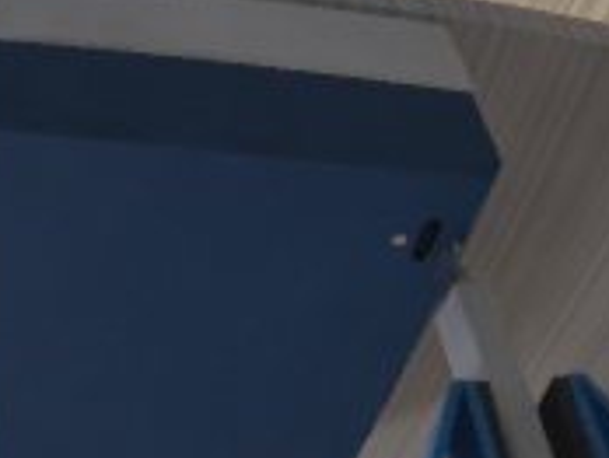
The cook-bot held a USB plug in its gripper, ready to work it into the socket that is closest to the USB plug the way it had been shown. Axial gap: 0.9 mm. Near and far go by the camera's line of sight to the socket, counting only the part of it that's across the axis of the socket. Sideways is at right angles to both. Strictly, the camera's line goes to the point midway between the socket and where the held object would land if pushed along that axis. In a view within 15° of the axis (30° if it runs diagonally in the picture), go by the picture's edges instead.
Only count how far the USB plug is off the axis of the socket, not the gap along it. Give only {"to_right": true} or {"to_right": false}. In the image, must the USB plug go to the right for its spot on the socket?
{"to_right": false}

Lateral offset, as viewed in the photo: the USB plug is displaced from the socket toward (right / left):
Right

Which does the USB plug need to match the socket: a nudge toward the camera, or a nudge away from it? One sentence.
It needs a nudge toward the camera.

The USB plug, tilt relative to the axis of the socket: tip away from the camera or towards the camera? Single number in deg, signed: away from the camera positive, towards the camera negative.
-13

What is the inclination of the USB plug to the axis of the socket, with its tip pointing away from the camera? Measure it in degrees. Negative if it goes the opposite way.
-13

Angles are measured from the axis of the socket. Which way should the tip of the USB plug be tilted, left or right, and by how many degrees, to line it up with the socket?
Right, 4 degrees

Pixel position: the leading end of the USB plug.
(445, 258)

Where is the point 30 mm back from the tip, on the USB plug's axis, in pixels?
(512, 452)

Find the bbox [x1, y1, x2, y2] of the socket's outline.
[411, 218, 441, 261]

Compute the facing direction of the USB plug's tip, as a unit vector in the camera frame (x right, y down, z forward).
[-0.14, -0.77, 0.62]

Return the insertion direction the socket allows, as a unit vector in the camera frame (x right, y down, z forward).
[0.01, -0.65, 0.76]

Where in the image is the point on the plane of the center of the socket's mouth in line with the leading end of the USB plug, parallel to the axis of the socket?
(444, 253)

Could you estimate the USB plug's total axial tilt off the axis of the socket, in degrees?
14°
